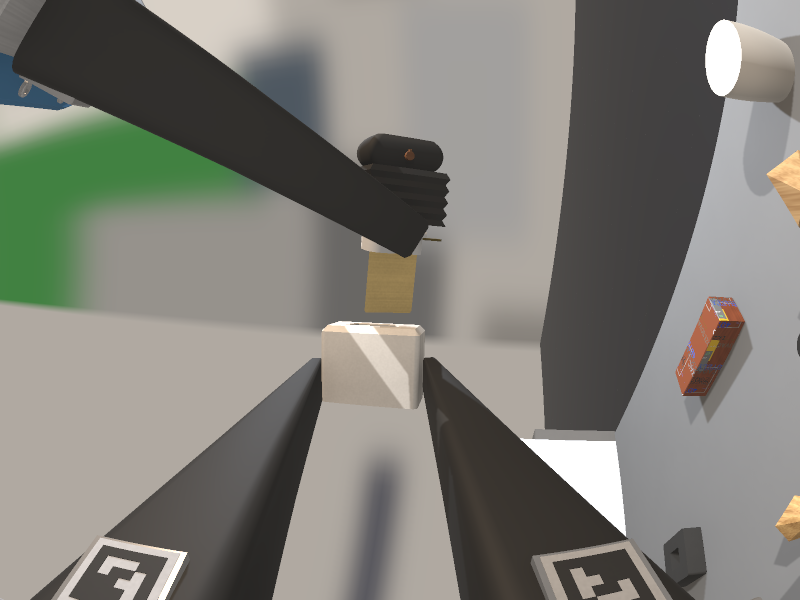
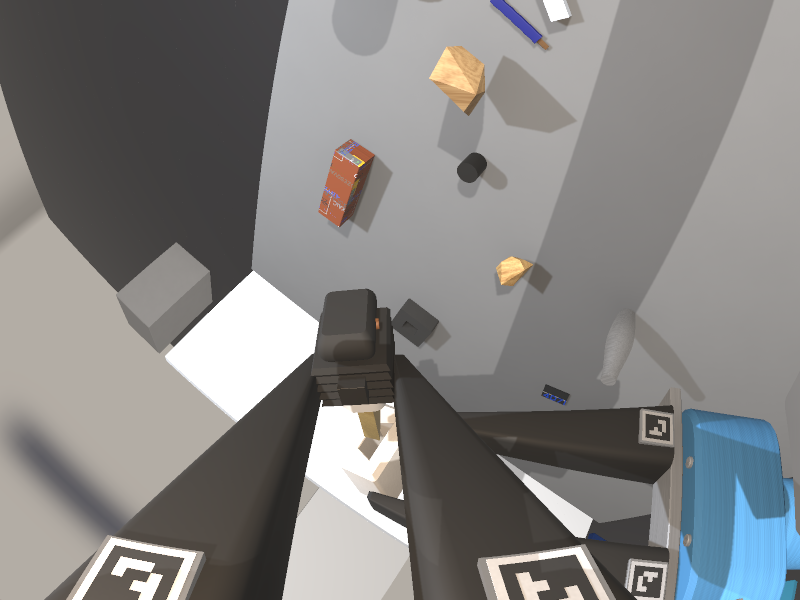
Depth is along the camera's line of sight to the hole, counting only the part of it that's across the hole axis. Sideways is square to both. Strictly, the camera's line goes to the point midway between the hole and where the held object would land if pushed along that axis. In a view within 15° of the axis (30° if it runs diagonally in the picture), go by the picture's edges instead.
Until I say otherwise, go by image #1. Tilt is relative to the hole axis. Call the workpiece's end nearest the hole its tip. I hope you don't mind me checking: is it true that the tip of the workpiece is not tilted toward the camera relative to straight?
Yes

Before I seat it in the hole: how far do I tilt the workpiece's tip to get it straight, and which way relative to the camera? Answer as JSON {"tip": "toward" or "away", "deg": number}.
{"tip": "toward", "deg": 7.7}

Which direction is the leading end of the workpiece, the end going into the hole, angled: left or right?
left

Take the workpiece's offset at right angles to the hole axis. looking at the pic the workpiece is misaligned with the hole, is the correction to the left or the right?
to the left

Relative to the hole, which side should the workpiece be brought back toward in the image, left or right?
Left

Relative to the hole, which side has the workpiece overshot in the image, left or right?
Right
